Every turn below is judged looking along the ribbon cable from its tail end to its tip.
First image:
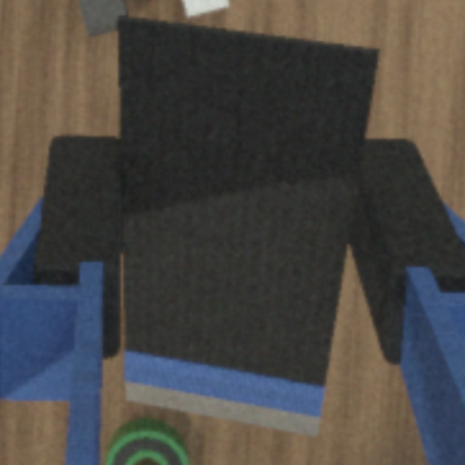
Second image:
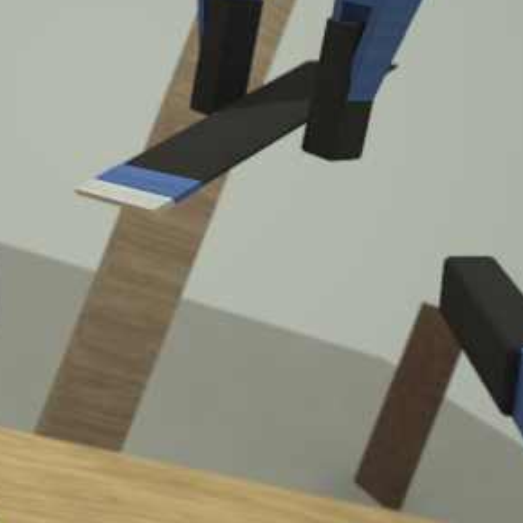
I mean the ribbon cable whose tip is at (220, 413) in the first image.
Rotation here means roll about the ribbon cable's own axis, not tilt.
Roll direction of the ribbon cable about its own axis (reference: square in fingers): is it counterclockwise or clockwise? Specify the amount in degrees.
Clockwise, 11°
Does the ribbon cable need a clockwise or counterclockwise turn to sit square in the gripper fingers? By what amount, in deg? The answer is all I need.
Counterclockwise, 11°
